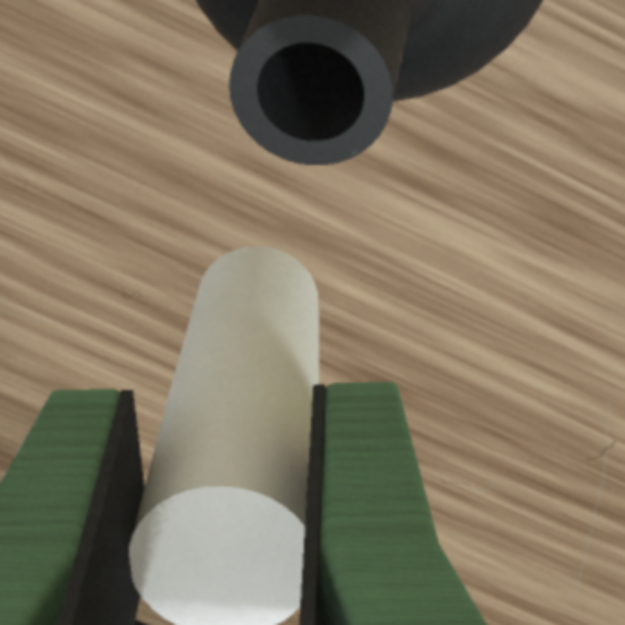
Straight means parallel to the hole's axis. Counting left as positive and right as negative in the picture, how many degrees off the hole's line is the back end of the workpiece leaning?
-4°
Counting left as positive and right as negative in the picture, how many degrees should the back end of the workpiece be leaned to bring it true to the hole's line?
4°
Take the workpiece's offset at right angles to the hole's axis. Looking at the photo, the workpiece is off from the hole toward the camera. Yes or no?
Yes
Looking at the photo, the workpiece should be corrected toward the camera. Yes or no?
No
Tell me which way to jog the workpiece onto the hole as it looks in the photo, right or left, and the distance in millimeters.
Left, 1.0 millimeters
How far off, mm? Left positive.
-1.0 mm
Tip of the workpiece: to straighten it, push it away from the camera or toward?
Toward
